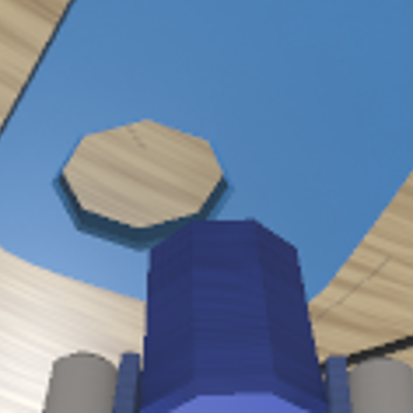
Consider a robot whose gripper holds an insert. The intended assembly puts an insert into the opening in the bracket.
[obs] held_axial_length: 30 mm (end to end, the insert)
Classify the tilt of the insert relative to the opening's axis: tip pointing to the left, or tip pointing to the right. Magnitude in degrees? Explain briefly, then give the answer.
Tip at (222, 265)
20 mm back along its center line: (229, 372)
If it were straight, that would be at (243, 373)
The difference has a component of 13.3 px to the left
At about 9.26 px/mm, that's 13.3 / 9.26 = 1.4 mm
Its tail end leans asin(1.4 / 20) = 4° that way, so its tip points to the right
=> 4° right

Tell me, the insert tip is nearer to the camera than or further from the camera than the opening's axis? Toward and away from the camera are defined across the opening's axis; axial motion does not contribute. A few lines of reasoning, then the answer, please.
Tip at (222, 265), opening at (143, 188)
Gap along the axis ≈ 7.7 mm
Pushed straight in, it lands at (216, 229)
Its miss has a component of 47.6 px further from the camera
Scale that way ≈ 5.36 px/mm
Offset = 47.6 / 5.36 = 8.9 mm
=> further

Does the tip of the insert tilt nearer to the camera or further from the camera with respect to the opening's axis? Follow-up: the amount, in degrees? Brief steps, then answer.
If it were straight, the insert would be seen about 43° from end-on
It's seen about 42° from end-on
Its tail end leans 43 - 42 = 1° nearer to the camera, so its tip points further from the camera
=> 1° further

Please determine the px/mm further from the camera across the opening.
5.6

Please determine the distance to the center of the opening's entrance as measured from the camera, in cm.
12.1 cm
